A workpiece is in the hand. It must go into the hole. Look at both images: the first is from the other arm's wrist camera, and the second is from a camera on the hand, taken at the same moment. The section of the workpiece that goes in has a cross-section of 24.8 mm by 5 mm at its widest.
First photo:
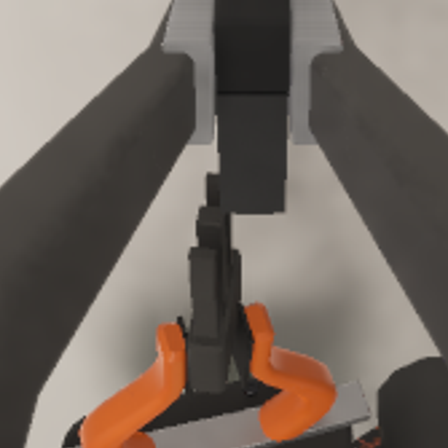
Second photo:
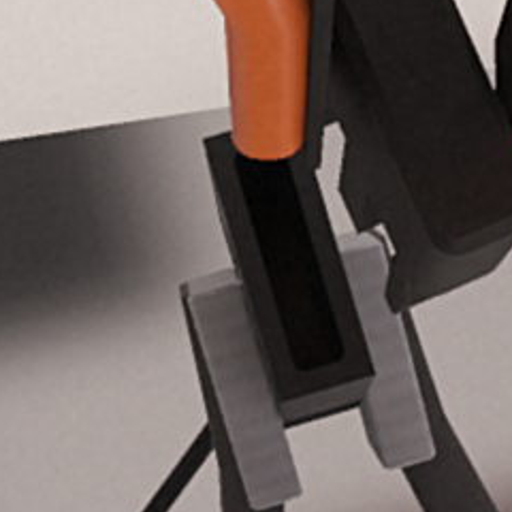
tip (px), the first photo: (210, 214)
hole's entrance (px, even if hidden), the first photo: (252, 150)
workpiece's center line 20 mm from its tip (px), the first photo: (213, 276)
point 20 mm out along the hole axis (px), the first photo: (252, 221)
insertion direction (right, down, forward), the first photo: [0.00, -0.80, -0.60]
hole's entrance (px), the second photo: (289, 256)
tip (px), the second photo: (370, 203)
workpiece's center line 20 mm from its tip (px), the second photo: (384, 145)
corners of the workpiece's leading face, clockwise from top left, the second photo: (301, 110), (348, 89), (438, 295), (392, 316)
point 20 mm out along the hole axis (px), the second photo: (289, 215)
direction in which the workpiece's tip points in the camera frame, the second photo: [0.01, -0.01, 1.00]
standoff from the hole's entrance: 17.1 mm
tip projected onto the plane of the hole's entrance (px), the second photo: (361, 240)
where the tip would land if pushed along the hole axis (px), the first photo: (207, 152)
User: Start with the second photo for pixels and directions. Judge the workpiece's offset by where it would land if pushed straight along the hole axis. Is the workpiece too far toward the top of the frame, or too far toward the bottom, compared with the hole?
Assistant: Too far toward the top
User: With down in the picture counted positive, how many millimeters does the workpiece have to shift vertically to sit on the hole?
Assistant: 1.8 mm
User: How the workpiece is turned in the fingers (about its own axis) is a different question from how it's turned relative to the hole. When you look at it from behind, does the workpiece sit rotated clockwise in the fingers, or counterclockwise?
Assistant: counterclockwise
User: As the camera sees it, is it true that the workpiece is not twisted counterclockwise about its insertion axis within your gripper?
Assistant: No
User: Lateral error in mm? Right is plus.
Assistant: 8.1 mm
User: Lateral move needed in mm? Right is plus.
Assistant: -8.1 mm
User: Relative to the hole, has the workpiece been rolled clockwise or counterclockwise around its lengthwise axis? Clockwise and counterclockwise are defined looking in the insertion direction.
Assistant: counterclockwise
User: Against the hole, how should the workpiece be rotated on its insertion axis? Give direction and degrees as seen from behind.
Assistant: Clockwise 7.2°
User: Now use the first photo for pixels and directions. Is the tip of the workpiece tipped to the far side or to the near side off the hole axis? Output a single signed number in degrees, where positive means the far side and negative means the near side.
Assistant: 0.0
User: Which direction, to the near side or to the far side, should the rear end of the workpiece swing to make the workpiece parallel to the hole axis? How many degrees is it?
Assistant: 0.0 deg
